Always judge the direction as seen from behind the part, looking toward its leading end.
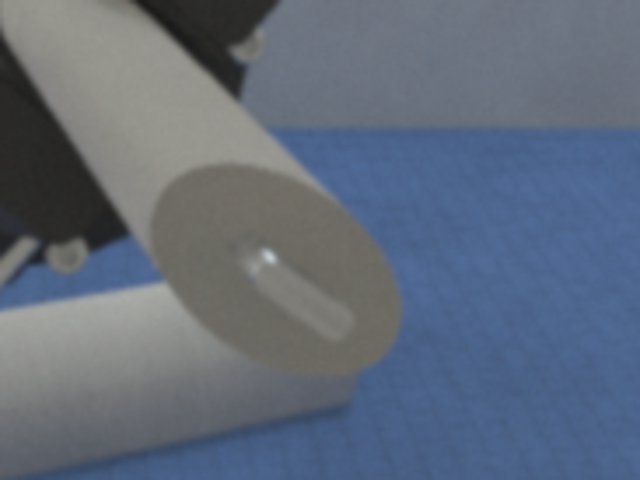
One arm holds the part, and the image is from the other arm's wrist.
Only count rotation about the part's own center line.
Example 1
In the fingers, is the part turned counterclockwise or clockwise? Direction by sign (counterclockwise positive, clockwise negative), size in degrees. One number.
-5
